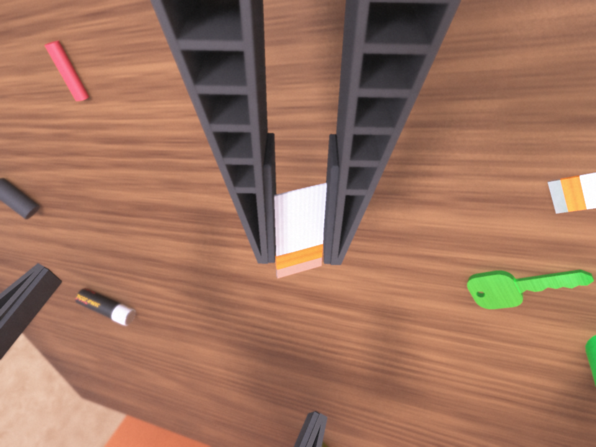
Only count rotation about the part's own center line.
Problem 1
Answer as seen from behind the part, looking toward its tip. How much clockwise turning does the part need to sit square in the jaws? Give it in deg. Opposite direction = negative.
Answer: 22
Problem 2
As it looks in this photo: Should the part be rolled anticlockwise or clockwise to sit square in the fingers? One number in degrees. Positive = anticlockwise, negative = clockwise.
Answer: -22
